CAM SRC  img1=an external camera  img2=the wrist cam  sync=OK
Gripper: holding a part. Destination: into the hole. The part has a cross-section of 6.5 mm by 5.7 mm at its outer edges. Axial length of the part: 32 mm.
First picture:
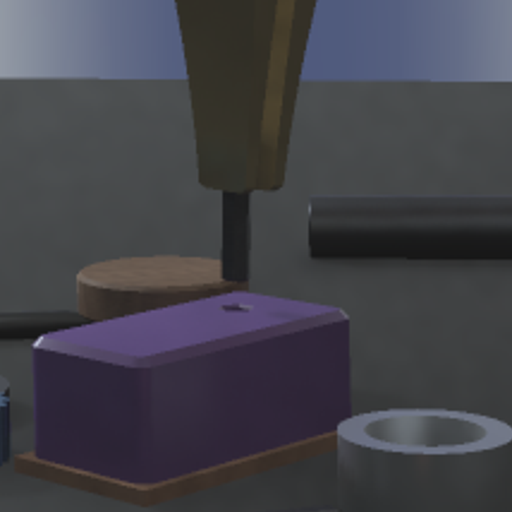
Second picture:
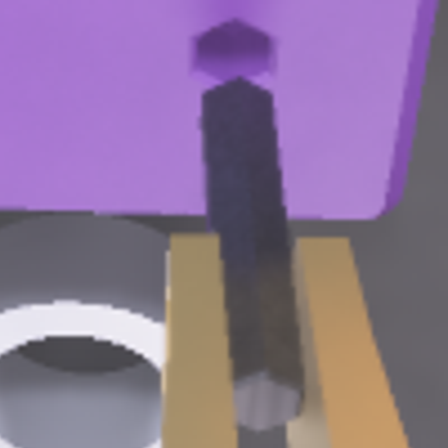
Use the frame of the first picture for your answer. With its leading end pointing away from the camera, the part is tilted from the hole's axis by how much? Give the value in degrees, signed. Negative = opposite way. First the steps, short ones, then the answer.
If it were straight, the part would be seen about 79° from end-on
It's seen about 81° from end-on
Its tail end leans 81 - 79 = 2° away from the camera, so its leading end points towards the camera
Answer: -2
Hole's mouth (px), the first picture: [235, 307]
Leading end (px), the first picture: [235, 280]
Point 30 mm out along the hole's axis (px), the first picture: [232, 169]
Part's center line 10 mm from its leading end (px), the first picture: [236, 233]
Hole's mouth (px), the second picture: [233, 58]
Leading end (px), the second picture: [235, 104]
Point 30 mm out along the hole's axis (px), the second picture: [235, 319]
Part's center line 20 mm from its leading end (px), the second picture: [251, 282]
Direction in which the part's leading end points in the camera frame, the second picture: [0.00, -0.74, 0.68]
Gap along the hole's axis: 6.1 mm
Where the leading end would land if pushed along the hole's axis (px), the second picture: [235, 58]
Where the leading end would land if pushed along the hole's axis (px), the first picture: [236, 307]
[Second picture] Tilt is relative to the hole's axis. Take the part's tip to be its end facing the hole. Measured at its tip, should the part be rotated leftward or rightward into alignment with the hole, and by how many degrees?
Rightward, 3°
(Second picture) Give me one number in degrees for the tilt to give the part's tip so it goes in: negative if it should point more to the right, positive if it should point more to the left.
-3°
